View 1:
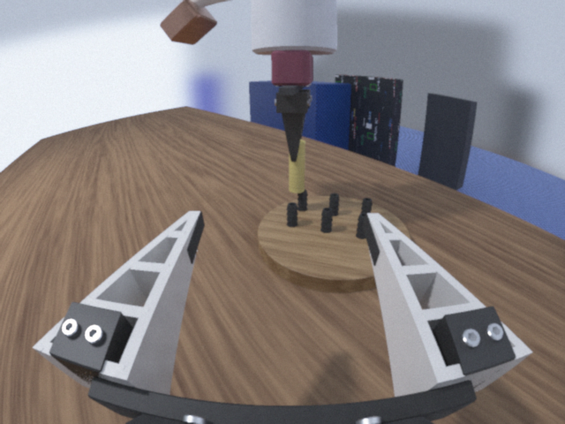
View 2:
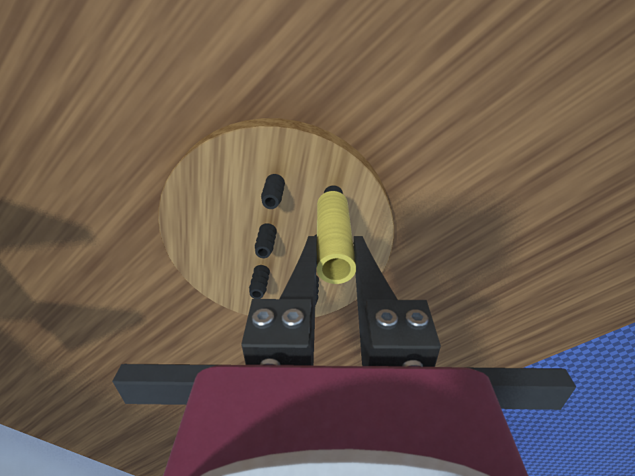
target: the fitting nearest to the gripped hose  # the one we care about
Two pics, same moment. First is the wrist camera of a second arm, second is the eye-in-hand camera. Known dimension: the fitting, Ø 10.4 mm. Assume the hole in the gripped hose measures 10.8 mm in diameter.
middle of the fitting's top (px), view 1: (302, 190)
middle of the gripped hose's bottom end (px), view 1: (296, 190)
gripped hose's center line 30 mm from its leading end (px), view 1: (297, 160)
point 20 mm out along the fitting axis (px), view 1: (302, 171)
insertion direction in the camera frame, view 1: [0.01, 0.90, 0.44]
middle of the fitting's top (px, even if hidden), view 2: (333, 214)
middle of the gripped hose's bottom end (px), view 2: (332, 204)
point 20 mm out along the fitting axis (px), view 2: (334, 237)
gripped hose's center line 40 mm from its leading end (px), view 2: (335, 255)
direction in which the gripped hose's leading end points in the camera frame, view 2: [0.00, -0.58, 0.81]
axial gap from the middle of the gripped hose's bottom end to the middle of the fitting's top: 0.3 mm
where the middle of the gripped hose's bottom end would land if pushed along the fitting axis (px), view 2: (332, 204)
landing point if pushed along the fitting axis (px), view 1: (296, 190)
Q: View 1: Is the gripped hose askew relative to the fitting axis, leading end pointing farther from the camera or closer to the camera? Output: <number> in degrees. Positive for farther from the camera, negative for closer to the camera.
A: -1
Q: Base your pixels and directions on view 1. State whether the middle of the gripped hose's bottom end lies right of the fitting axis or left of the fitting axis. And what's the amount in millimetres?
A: left, 5.8 mm
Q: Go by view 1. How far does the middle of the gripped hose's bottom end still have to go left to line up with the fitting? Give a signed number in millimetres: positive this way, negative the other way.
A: -5.8
